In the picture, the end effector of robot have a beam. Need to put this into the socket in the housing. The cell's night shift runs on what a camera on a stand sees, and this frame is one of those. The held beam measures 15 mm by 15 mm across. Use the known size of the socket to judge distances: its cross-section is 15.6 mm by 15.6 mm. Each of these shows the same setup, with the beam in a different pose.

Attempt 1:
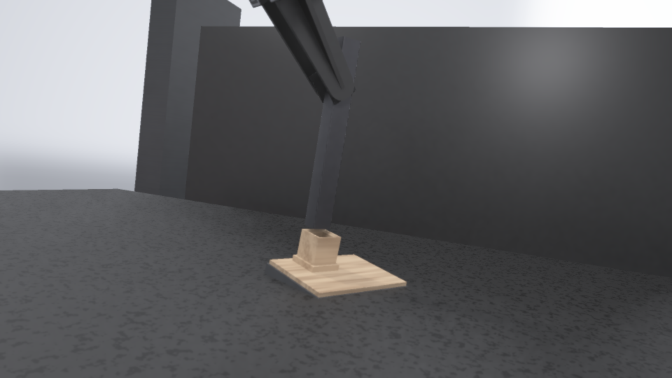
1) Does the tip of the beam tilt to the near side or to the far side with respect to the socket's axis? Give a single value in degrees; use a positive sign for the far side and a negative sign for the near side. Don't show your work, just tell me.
-3
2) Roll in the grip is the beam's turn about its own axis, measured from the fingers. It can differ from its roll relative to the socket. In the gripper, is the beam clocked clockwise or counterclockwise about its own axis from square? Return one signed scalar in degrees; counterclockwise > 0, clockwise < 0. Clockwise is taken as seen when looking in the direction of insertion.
1

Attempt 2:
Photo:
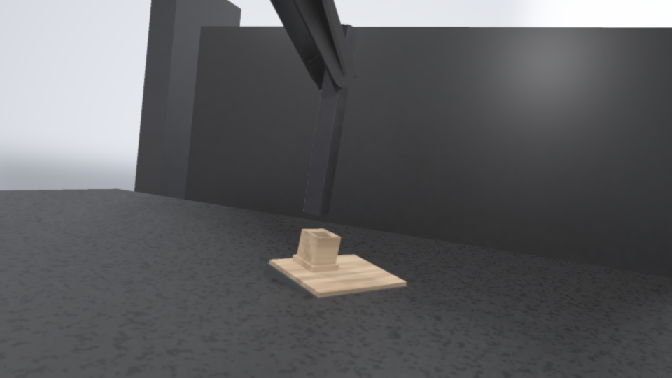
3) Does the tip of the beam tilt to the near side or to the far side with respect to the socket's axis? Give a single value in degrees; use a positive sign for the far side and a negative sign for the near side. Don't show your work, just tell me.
-1
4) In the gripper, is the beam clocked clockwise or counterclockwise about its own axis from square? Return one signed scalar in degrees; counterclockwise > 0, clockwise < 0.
20

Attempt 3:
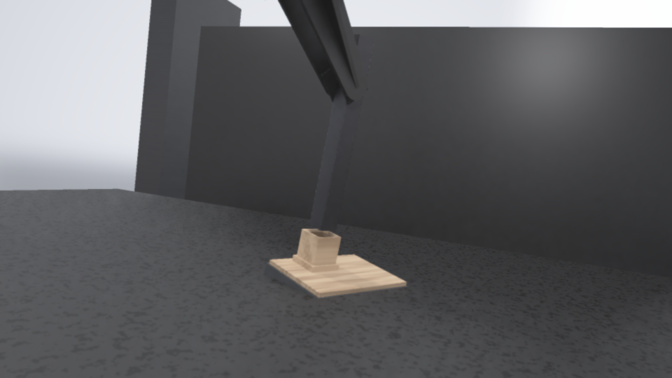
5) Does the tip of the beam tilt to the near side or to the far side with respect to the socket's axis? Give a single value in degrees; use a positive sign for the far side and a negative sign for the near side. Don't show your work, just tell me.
0
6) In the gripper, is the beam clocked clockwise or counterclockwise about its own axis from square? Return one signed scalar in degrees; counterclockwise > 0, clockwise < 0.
0
